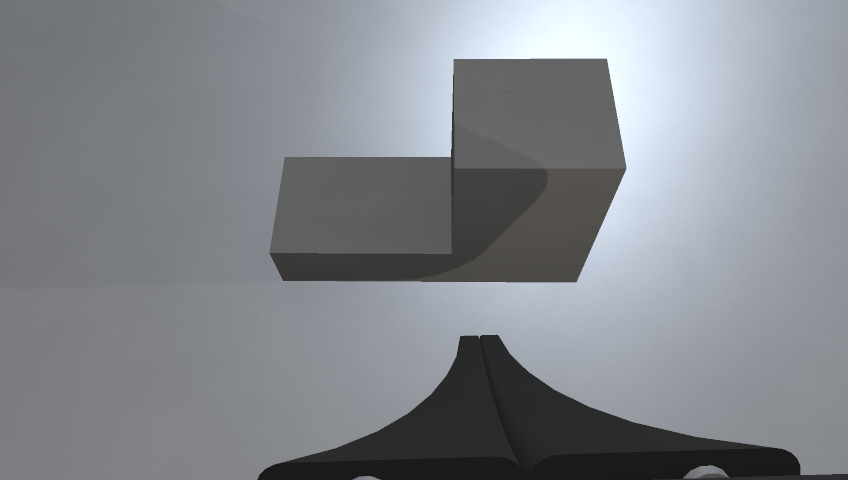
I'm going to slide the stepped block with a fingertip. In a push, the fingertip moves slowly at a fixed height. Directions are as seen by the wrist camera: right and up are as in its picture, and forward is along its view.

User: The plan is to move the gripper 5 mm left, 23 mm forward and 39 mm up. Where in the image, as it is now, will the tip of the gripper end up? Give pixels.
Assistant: (452, 174)

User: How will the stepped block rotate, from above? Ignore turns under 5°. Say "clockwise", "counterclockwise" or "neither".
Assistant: clockwise
